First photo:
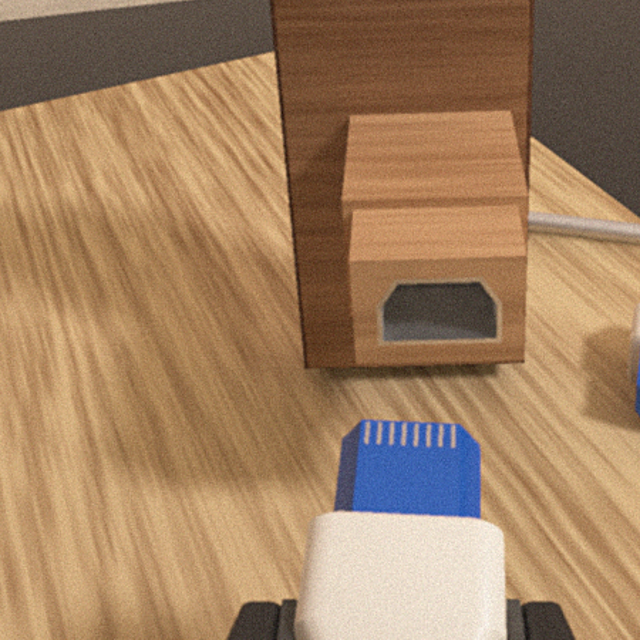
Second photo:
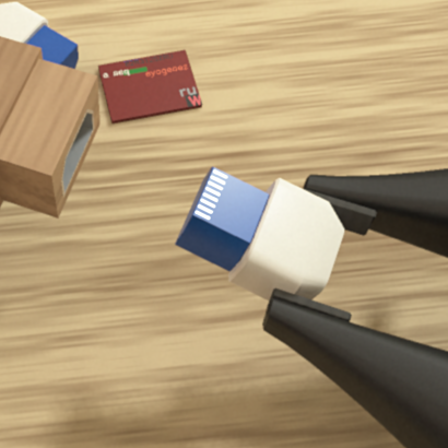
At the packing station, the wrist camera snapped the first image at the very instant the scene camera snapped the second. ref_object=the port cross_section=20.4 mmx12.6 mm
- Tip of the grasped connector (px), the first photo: (410, 445)
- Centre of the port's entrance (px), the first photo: (439, 311)
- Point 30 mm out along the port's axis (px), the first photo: (446, 438)
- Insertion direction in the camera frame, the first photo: [0.00, -0.44, 0.90]
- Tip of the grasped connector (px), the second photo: (195, 201)
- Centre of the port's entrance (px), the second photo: (77, 148)
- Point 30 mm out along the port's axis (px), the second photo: (190, 183)
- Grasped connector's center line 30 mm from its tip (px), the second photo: (308, 256)
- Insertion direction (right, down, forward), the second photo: [-0.93, -0.29, 0.20]
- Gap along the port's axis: 33.0 mm
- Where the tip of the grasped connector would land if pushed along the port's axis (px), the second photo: (69, 161)
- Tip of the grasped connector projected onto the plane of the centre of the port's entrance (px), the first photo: (409, 303)
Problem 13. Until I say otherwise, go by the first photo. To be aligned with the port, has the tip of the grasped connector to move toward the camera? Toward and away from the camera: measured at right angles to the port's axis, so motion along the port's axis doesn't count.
No
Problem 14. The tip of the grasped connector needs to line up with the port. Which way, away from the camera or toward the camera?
Away
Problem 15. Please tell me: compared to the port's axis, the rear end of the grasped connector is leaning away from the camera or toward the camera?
Away
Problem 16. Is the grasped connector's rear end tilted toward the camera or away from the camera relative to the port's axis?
Away
